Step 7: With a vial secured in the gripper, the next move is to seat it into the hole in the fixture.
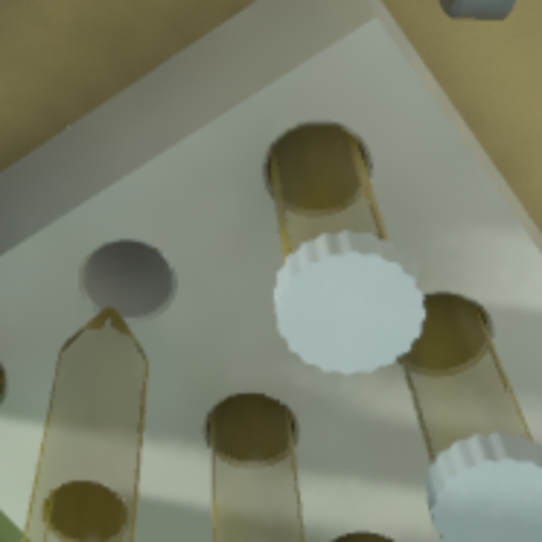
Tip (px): (109, 316)

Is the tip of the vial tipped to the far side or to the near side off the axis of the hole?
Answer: Near side

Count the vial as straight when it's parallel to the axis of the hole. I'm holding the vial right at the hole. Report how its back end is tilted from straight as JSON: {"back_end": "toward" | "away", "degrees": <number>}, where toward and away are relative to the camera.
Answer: {"back_end": "away", "degrees": 3.7}
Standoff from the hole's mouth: 5.0 mm
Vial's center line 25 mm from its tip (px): (97, 405)
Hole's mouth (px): (127, 282)

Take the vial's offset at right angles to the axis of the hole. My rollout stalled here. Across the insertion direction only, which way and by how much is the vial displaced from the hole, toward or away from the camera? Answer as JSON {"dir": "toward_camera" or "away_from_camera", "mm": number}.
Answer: {"dir": "away_from_camera", "mm": 4.7}
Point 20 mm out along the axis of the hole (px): (120, 342)
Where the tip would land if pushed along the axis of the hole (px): (111, 301)
